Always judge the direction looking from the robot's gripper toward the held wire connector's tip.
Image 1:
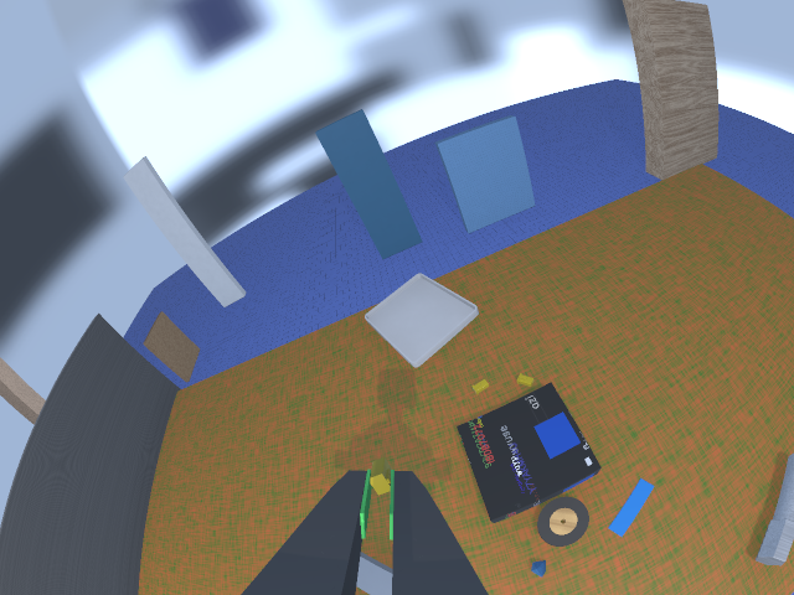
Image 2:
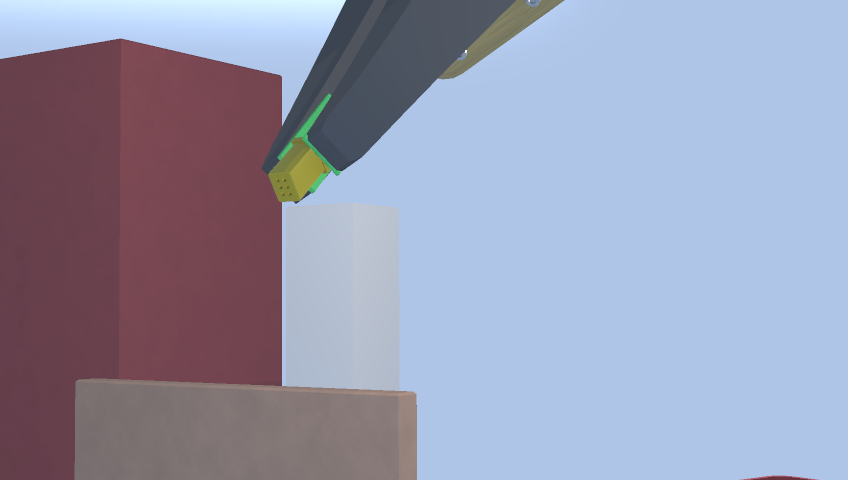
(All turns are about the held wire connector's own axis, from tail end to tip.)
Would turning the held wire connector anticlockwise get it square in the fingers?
no
